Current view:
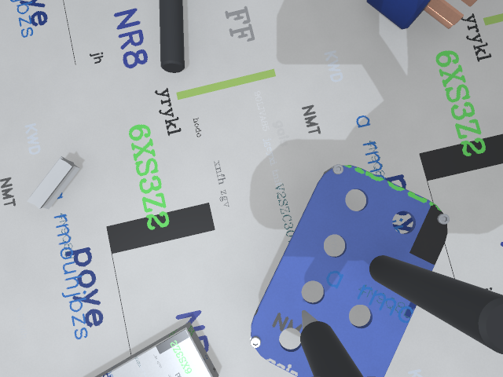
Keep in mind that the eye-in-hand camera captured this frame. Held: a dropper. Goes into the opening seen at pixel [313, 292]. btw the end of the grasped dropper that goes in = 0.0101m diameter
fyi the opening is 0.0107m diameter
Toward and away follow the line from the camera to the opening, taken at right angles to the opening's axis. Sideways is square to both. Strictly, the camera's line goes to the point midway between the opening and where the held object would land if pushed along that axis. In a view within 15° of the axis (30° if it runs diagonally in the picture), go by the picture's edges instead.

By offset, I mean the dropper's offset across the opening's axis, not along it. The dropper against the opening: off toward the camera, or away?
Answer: away

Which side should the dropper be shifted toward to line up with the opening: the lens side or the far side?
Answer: the lens side

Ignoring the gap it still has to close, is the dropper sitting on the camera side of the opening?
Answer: No

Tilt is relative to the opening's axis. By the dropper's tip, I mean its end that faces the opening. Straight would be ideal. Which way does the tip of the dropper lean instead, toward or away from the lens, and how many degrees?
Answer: Toward the lens, 7°

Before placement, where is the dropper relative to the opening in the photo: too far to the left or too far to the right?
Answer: It's too far to the left.
